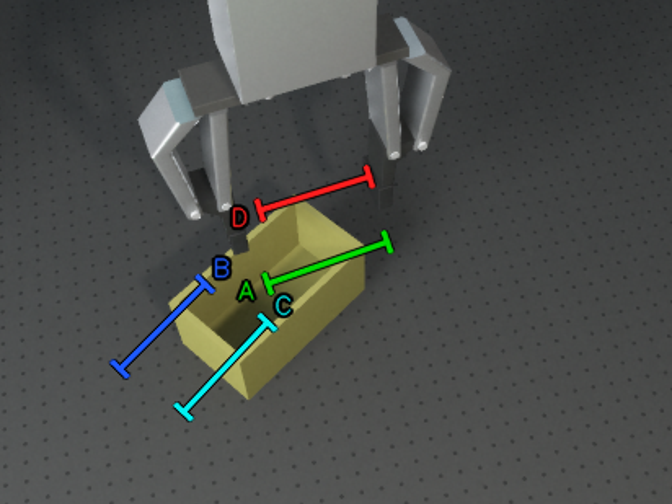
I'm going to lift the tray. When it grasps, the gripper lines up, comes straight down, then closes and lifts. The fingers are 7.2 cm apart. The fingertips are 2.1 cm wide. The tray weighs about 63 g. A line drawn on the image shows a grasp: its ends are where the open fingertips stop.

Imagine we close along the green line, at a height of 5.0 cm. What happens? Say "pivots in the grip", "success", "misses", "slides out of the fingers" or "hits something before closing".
misses
